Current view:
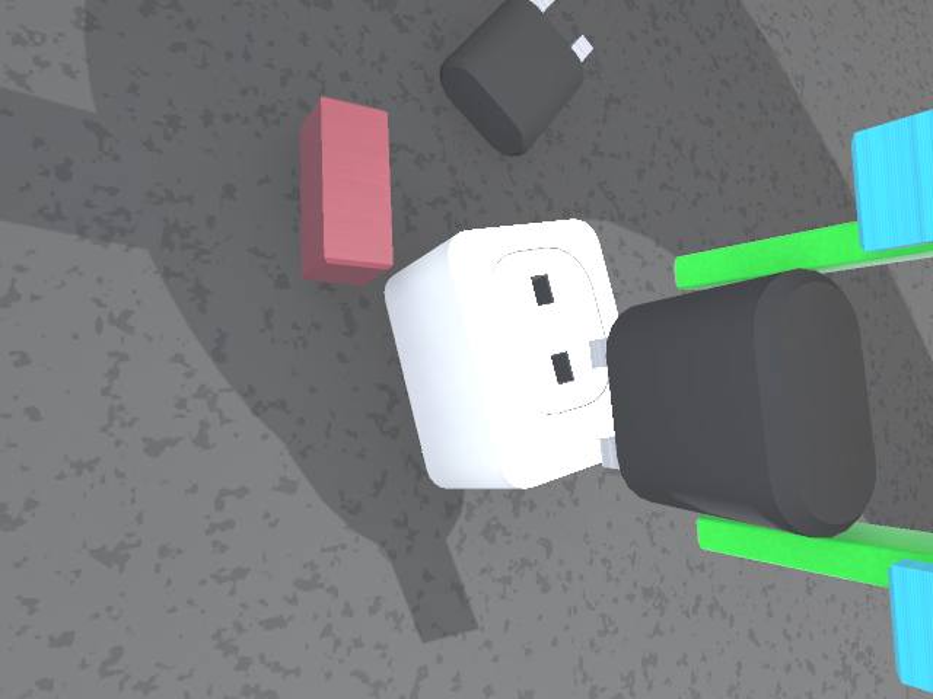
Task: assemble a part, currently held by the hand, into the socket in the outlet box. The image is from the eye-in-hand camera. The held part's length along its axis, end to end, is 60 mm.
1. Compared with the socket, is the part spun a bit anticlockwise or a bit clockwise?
clockwise

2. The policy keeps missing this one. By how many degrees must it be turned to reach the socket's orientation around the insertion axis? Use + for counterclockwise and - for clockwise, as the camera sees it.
7°

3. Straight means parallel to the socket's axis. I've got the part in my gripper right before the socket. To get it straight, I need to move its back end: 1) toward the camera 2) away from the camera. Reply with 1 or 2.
2

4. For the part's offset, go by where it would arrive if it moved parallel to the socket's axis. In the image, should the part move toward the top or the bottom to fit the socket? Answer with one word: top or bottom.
top

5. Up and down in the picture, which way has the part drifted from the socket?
Down

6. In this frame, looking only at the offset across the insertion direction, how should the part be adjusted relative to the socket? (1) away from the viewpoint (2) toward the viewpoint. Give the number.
1

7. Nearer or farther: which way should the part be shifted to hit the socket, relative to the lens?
Farther

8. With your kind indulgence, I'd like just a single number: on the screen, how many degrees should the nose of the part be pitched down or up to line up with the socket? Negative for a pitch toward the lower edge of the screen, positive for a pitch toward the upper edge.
-4°

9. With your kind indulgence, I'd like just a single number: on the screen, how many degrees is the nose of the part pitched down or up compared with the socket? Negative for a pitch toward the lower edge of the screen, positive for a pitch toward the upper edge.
+4°
